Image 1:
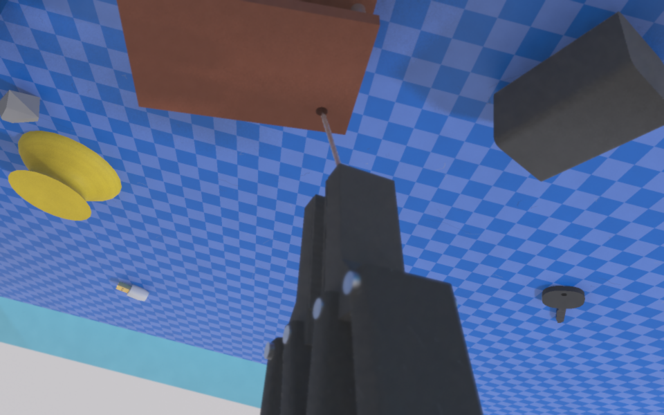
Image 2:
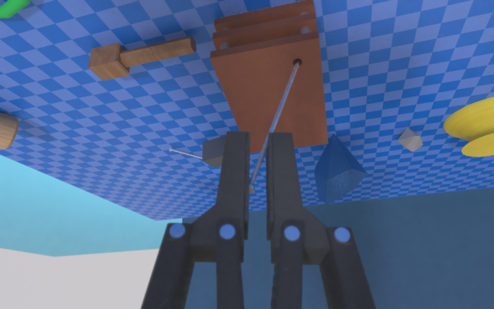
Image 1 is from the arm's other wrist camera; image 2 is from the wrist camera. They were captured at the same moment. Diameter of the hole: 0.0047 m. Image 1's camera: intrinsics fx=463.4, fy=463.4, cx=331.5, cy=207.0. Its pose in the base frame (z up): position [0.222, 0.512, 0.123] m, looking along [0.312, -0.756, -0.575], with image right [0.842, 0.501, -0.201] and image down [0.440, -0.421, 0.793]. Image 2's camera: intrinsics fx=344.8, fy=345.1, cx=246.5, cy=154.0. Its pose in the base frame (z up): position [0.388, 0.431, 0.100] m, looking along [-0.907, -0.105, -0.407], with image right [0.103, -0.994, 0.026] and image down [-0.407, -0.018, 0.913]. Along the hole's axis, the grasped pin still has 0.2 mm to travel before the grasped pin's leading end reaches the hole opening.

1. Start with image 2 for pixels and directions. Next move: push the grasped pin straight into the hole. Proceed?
No. Tilt the grasped pin's tail end 16 deg right and 7 deg away from the camera, pivoting on its tip. Then slide it straight in.
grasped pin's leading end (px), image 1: (322, 112)
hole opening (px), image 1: (321, 111)
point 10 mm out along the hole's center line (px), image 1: (321, 130)
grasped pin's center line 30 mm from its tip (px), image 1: (336, 158)
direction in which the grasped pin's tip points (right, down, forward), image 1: [-0.17, -0.66, 0.73]
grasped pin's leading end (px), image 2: (298, 62)
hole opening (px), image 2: (297, 62)
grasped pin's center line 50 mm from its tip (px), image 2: (269, 135)
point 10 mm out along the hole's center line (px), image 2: (298, 76)
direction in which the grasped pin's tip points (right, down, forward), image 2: [0.31, -0.74, 0.60]
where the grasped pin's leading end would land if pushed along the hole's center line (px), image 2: (298, 61)
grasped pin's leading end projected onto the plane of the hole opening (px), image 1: (322, 112)
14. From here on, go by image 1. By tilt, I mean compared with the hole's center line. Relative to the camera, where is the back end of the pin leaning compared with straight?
Toward the camera
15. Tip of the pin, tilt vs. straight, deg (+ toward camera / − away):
-14°
